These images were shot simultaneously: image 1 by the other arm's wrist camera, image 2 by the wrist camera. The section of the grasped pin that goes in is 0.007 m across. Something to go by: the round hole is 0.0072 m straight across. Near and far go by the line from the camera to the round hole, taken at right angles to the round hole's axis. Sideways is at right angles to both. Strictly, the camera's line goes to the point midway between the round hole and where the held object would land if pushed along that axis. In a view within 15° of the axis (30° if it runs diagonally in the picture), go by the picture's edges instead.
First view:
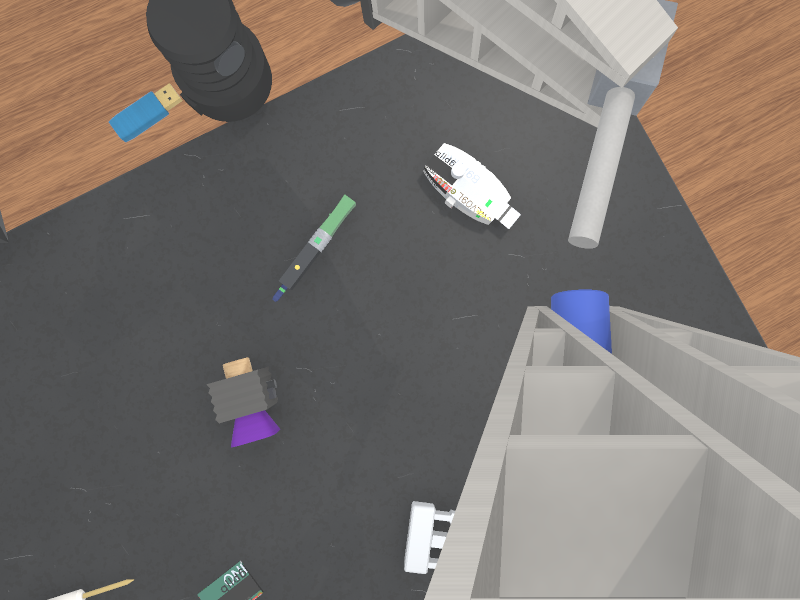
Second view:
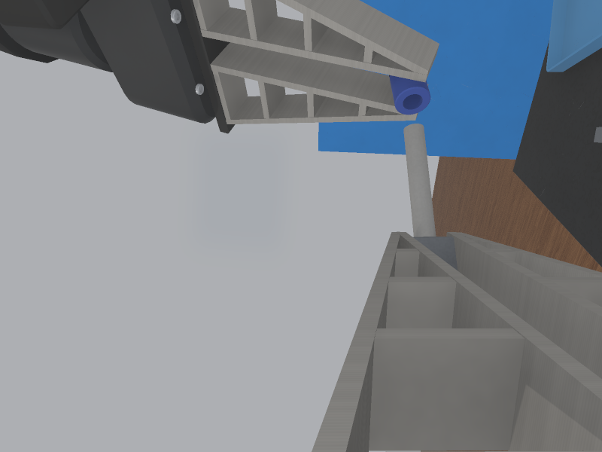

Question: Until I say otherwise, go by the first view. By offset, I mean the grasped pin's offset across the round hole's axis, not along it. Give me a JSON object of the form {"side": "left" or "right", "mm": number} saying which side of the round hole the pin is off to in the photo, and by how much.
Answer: {"side": "right", "mm": 1}
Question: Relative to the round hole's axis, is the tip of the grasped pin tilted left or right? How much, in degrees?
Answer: left, 15.1°
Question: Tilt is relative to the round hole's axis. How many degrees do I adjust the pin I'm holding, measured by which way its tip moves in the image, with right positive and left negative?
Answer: 15.1°
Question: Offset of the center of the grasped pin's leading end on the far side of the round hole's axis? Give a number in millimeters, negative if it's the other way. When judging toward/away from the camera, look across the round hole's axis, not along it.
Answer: -1
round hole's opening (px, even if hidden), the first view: (579, 295)
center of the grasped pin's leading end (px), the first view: (582, 242)
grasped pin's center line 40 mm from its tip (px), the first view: (619, 100)
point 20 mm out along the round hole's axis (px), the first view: (575, 216)
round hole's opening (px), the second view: (412, 102)
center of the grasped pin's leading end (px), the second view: (413, 128)
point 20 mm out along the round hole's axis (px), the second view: (421, 141)
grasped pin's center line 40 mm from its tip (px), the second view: (424, 237)
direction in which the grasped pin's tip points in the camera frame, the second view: [-0.01, -0.96, 0.27]
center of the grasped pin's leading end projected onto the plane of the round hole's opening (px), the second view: (408, 104)
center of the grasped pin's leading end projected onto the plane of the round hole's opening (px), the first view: (585, 294)
